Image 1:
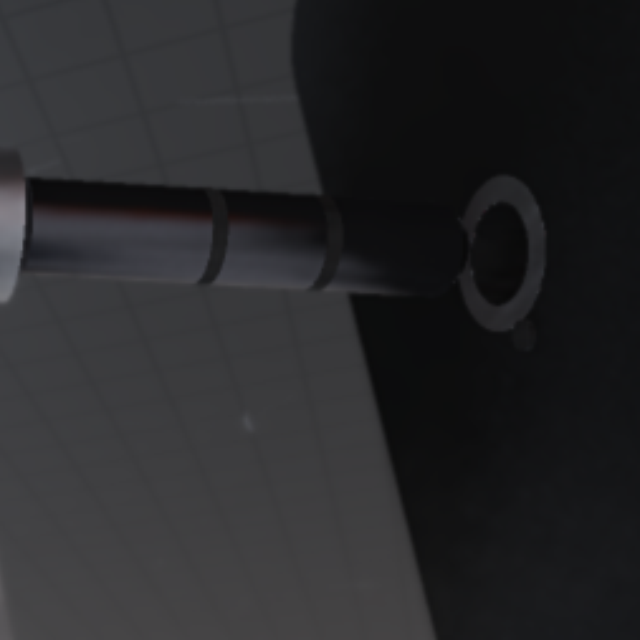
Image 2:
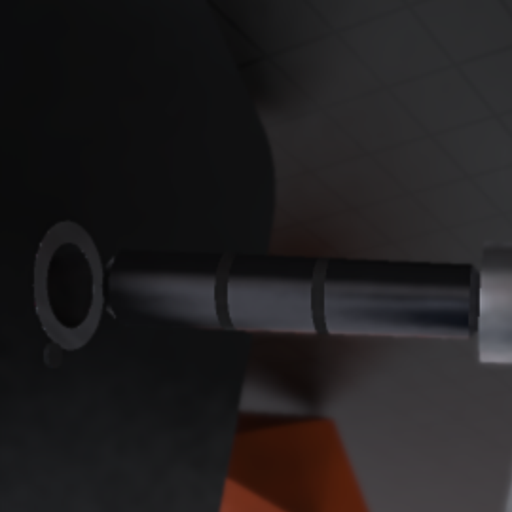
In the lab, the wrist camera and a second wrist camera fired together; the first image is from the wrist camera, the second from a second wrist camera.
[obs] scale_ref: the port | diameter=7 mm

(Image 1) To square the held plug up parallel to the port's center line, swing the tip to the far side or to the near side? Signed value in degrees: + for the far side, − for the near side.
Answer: -3

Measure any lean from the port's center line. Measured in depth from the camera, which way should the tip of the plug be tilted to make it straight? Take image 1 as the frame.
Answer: Toward the camera

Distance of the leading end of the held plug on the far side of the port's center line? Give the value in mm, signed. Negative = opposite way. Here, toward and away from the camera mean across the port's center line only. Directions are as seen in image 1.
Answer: -0.1

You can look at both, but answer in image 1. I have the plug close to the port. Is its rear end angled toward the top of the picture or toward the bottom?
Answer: Top

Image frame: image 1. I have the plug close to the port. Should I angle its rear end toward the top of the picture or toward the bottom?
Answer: Bottom
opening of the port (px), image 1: (499, 253)
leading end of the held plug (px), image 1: (449, 250)
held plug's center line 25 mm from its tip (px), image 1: (82, 229)
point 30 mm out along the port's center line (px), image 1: (54, 244)
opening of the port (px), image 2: (70, 285)
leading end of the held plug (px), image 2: (114, 286)
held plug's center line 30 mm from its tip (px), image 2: (482, 302)
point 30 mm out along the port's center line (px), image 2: (439, 291)
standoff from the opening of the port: 3.4 mm
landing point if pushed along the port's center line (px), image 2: (71, 285)
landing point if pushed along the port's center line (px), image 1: (500, 251)

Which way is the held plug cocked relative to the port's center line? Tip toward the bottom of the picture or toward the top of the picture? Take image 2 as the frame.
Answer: up
